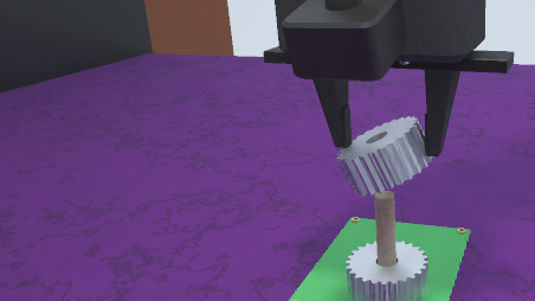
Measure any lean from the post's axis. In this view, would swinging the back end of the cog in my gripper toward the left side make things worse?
Yes
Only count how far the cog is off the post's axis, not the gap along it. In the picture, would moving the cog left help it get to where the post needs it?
Yes
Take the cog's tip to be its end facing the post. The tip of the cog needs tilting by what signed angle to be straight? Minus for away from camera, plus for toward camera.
-3°
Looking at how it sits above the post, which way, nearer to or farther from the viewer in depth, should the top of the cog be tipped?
Toward the viewer
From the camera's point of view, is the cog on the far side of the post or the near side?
The near side
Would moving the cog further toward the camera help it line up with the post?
No
